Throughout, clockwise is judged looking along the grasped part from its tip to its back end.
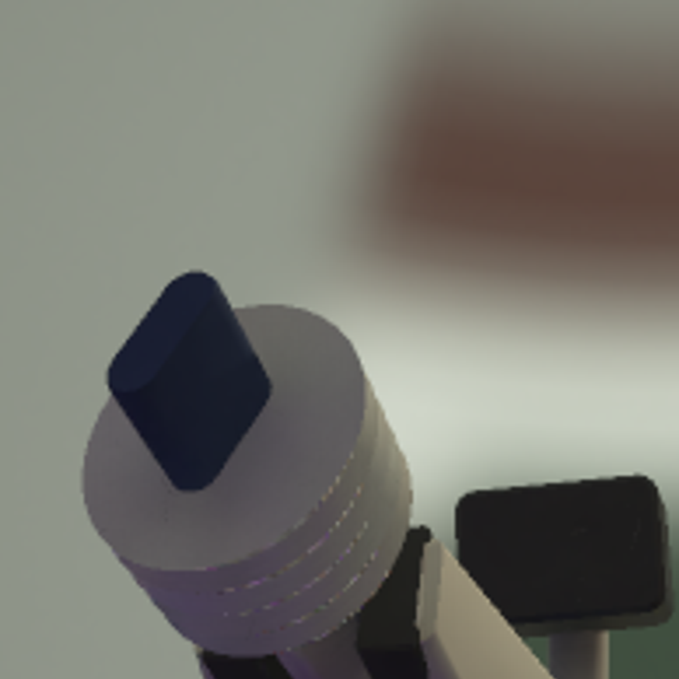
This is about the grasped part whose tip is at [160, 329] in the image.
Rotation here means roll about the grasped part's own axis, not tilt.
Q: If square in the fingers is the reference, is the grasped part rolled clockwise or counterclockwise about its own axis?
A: Clockwise
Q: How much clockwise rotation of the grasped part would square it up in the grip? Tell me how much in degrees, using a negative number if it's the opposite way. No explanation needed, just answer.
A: -26
